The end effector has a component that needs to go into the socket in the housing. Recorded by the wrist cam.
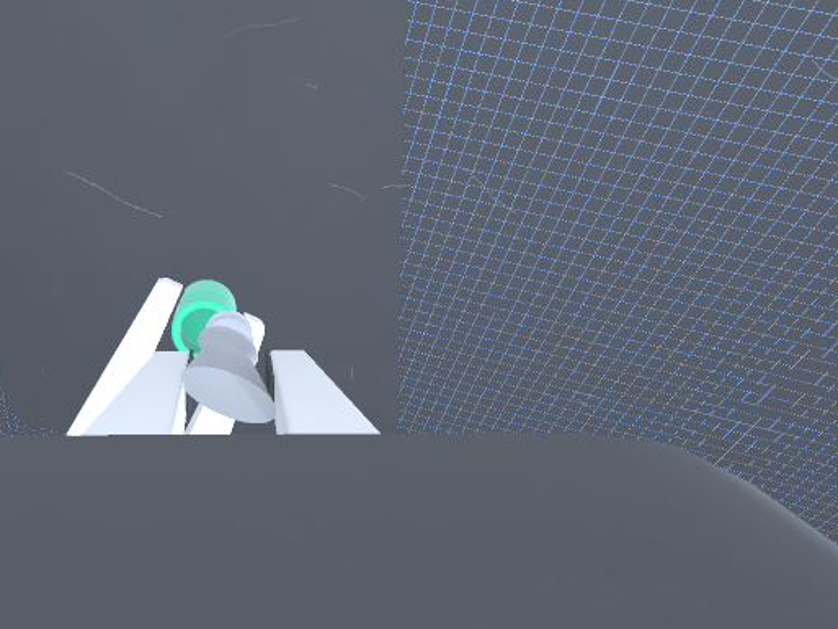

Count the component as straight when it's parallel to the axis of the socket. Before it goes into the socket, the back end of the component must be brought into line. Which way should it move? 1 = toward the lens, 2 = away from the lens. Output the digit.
2

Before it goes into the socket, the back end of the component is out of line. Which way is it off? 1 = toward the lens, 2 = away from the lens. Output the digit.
1

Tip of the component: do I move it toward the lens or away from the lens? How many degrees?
Toward the lens, 3.2°

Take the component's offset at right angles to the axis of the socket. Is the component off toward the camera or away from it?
toward

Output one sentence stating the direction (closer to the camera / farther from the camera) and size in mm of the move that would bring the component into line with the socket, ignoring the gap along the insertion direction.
Move it 4.1 mm farther from the camera.

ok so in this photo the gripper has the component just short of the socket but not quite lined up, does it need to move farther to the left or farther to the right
farther to the left
